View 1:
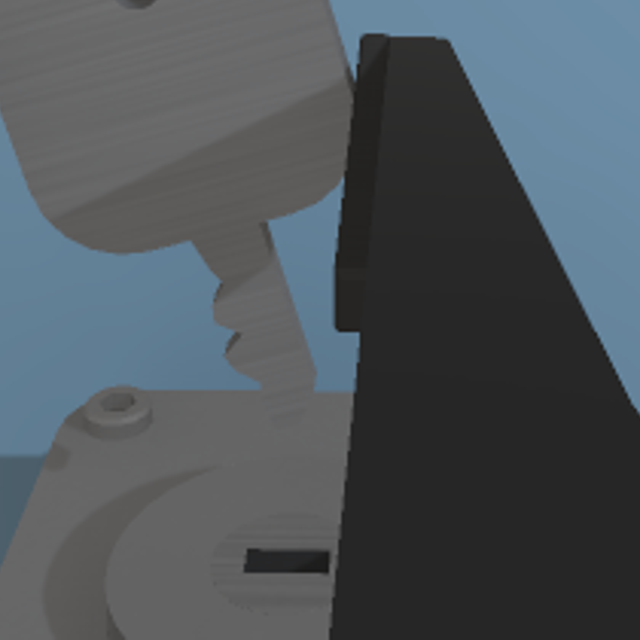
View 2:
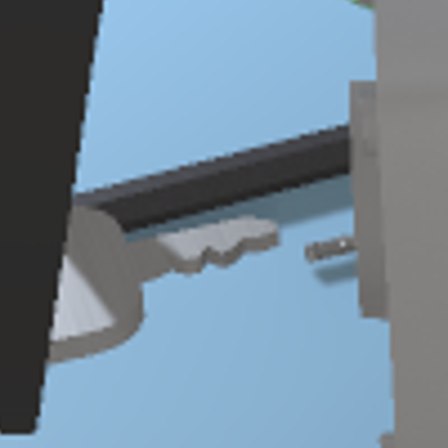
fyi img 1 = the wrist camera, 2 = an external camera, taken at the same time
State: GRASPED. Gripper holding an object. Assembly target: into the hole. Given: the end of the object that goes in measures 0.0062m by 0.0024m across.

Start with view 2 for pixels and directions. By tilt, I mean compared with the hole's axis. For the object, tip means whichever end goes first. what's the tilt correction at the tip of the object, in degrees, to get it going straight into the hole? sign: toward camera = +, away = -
+13°
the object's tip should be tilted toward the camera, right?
yes
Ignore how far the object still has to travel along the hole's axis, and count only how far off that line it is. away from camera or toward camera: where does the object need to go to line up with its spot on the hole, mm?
toward camera, 2.4 mm
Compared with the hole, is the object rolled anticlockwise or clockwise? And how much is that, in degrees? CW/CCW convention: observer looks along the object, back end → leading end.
0°
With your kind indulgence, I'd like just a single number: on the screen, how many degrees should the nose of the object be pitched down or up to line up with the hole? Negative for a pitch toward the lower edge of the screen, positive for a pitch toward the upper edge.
-9°
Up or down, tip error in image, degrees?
Up 9°
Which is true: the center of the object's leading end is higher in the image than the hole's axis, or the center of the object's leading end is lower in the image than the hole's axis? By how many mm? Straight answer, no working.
Lower, 3.6 mm
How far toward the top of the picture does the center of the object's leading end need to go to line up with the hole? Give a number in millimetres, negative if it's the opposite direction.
3.6
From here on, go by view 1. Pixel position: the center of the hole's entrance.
[287, 561]
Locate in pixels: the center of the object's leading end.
[289, 420]
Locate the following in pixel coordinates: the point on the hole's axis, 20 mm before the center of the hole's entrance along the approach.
[283, 334]
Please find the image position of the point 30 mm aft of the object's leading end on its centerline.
[175, 85]
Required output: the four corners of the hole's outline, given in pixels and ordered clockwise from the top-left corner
[247, 549], [331, 549], [328, 574], [242, 573]
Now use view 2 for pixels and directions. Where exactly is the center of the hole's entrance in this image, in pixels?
[355, 199]
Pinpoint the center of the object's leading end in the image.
[277, 233]
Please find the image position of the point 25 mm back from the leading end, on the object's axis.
[74, 278]
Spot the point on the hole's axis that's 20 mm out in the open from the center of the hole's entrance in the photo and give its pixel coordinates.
[190, 208]
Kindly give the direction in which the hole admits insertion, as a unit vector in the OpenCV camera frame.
[1.00, -0.05, 0.05]
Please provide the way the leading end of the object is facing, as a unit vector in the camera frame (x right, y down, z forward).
[0.94, -0.17, 0.29]
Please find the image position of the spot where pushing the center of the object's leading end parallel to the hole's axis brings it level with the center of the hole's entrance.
[357, 229]
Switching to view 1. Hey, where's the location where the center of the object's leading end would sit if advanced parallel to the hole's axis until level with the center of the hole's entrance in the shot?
[291, 526]
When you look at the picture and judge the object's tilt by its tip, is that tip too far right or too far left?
The tip is too far right.
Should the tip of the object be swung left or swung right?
It should be swung left.
